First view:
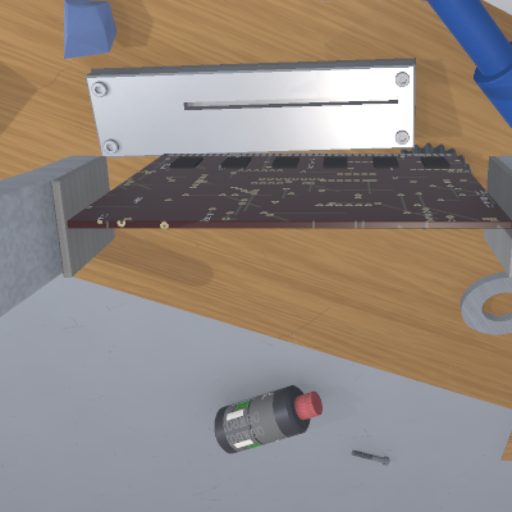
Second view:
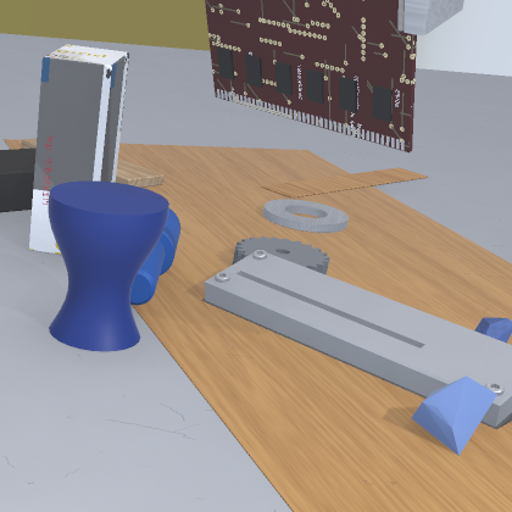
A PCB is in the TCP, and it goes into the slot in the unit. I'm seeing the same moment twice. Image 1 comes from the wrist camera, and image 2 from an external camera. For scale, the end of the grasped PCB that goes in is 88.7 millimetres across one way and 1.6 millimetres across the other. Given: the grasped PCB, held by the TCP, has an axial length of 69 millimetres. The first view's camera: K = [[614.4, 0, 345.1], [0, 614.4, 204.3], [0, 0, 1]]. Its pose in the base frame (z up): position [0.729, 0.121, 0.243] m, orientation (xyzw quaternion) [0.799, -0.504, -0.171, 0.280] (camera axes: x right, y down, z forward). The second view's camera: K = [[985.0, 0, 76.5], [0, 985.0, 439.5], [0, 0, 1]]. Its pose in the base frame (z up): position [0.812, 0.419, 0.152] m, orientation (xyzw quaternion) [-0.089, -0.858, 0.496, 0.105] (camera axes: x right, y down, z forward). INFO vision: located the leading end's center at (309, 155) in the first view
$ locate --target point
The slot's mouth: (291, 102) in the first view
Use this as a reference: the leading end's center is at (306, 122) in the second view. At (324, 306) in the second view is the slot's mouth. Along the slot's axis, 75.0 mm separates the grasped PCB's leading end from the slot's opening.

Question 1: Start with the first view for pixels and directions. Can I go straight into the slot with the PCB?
Not yet. Tilt the PCB's back end 8 degrees down in the image, pivoting on its leading end. Move the PCB 0.0117 m left and 0.0030 m down in the image. Then slide it straight in.
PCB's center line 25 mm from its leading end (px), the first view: (304, 174)
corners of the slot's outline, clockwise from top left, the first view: (184, 102), (397, 95), (397, 103), (185, 110)
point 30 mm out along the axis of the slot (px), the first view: (284, 123)
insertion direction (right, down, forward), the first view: [0.00, -0.41, 0.91]
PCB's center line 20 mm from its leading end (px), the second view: (304, 69)
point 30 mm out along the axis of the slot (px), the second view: (329, 240)
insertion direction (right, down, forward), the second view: [0.09, 0.78, 0.62]
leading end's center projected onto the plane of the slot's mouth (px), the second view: (296, 299)
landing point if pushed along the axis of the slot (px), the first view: (318, 95)
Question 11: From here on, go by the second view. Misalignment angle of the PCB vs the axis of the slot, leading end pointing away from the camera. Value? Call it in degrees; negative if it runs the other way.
6
